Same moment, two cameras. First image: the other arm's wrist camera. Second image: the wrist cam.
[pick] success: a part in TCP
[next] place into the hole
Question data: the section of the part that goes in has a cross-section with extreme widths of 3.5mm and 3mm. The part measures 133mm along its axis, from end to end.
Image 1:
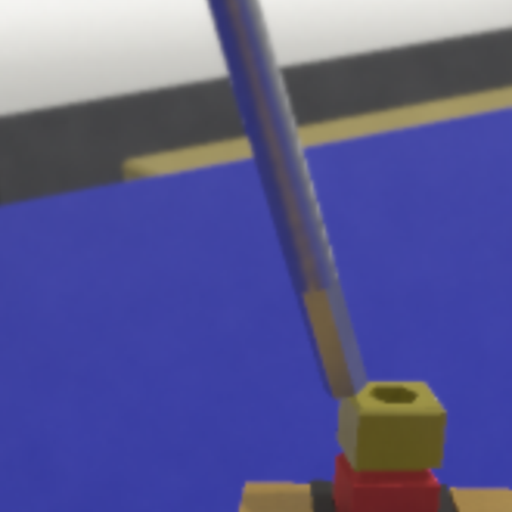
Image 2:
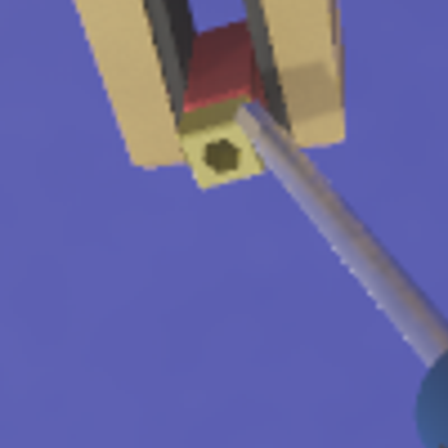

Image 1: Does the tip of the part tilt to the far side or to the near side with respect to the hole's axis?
far side
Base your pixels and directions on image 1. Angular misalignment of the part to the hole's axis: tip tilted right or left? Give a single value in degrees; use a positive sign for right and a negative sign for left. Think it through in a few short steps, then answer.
Tip at (346, 388)
20 mm back along its center line: (280, 162)
If it were straight, that would be at (364, 133)
The difference has a component of 80.1 px left
At about 13.8 px/mm, that's 80.1 / 13.8 = 5.8 mm
Its tail end leans asin(5.8 / 20) = 17° that way, so its tip points right
Answer: 17
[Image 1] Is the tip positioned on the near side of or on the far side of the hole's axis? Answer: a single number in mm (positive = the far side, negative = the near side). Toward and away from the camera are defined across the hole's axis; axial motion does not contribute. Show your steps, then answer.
Image 1: tip at (346, 388), hole at (393, 394)
Image 2: tip at (250, 116), hole at (222, 156)
Let g be the gap along the axis, d the offset away from image 1's camera, and s the offset to the right in image 1
s ≈ -3.7 mm
In image 1 it looks 0.2 mm out along the axis: 0.94 g + 0.35 d = 0.2
In image 2 it looks -4.4 mm out along the axis: 0.52 g + 0.83 d + 0.19 s = -4.4
Solving: g = 2.4 mm, d = -6.0 mm
Answer: -6.0
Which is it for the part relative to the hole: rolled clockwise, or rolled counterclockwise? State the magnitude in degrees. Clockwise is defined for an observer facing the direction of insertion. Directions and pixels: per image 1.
Can't tell exactly from this view: somewhere between 22° clockwise and 10° counterclockwise. I'd look again from closer, or from another side.
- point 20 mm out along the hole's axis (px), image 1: (413, 150)
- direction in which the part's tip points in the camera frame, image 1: [0.27, 0.78, 0.56]
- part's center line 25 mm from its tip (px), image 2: (306, 183)
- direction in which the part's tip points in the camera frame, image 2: [-0.29, -0.35, 0.89]
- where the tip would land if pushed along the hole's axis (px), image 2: (252, 104)
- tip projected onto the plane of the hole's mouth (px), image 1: (344, 417)
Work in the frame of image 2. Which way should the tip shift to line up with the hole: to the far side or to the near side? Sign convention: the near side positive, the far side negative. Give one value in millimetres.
-6.6
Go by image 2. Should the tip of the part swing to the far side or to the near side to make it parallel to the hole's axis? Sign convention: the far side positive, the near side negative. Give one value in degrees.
-18
